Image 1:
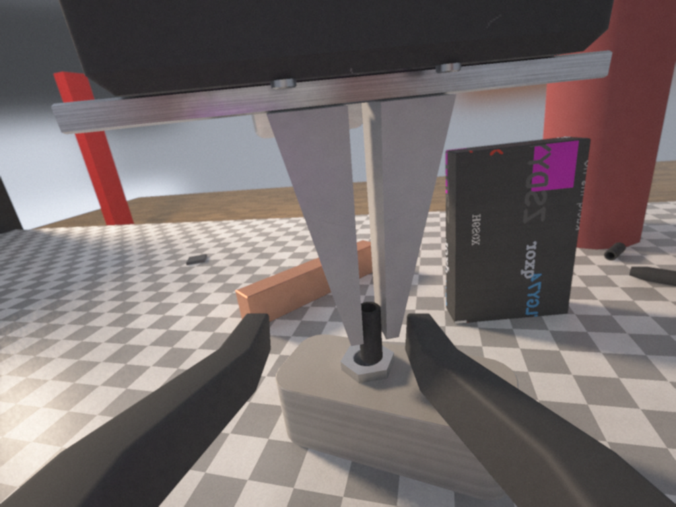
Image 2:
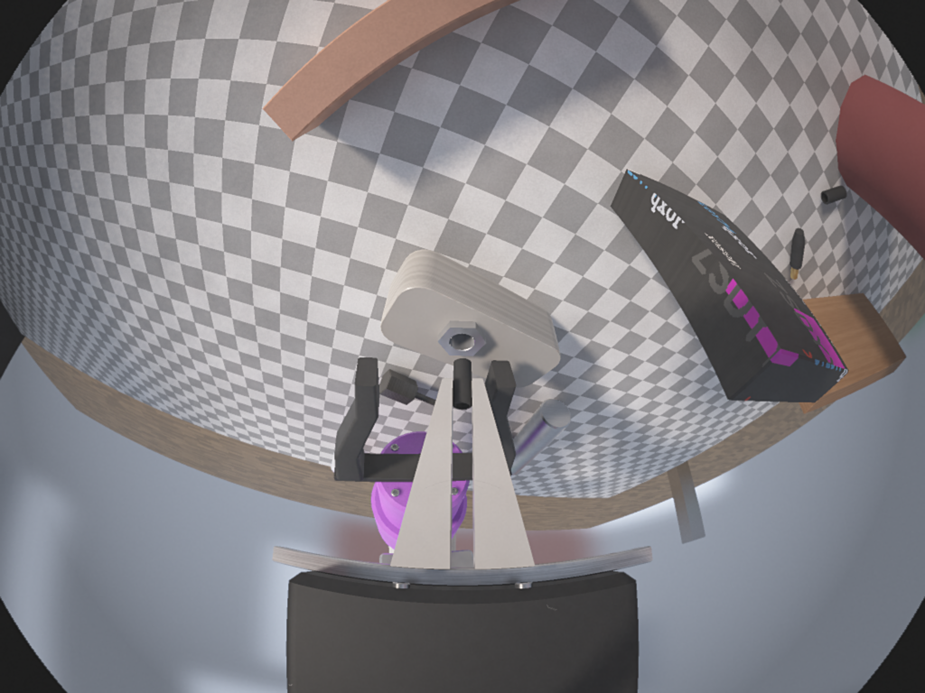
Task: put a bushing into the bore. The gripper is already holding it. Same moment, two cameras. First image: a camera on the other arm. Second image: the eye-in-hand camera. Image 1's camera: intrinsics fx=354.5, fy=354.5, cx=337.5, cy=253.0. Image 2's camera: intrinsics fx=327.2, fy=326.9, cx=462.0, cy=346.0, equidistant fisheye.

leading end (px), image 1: (371, 356)
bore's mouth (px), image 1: (367, 356)
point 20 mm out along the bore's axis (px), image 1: (362, 307)
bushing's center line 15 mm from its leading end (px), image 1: (369, 319)
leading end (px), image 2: (462, 363)
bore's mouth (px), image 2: (461, 342)
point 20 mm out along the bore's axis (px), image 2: (461, 383)
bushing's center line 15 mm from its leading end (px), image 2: (462, 395)
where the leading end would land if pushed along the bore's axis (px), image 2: (462, 353)
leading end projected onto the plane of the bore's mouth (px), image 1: (372, 368)
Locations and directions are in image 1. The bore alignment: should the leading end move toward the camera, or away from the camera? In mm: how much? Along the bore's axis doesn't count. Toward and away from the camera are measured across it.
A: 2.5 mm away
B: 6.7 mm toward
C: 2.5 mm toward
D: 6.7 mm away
D
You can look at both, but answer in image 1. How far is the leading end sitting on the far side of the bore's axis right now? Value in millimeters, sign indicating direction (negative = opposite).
-6.7
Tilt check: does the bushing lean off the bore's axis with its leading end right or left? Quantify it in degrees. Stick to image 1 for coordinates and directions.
left, 1°
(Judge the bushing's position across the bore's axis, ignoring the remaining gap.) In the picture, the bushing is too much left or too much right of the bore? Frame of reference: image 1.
Too much right
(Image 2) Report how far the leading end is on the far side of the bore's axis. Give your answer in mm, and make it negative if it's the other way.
6.9
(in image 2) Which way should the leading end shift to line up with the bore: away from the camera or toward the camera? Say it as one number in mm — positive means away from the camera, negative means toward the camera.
-6.9
